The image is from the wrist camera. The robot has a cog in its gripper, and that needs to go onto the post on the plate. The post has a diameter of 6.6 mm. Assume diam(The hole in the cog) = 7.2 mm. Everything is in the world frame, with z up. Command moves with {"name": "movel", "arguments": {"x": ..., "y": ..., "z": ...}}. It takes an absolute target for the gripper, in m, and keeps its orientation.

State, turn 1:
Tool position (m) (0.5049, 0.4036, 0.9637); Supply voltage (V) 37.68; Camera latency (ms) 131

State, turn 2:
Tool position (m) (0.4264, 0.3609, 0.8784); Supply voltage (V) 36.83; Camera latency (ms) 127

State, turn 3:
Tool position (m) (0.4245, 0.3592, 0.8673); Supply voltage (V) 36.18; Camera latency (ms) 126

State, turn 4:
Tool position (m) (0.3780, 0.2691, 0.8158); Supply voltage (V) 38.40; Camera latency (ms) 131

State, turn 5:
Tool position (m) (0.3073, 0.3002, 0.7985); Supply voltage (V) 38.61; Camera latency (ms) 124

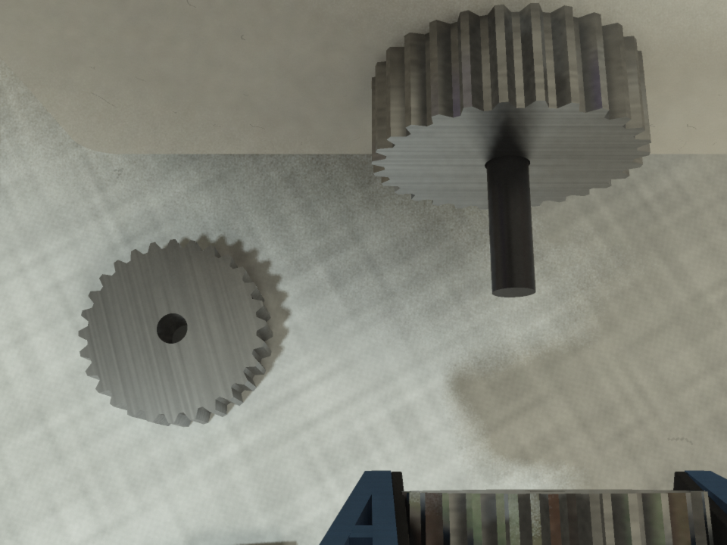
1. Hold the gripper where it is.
{"name": "movel", "arguments": {"x": 0.3073, "y": 0.3002, "z": 0.7985}}
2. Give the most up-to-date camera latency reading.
124 ms
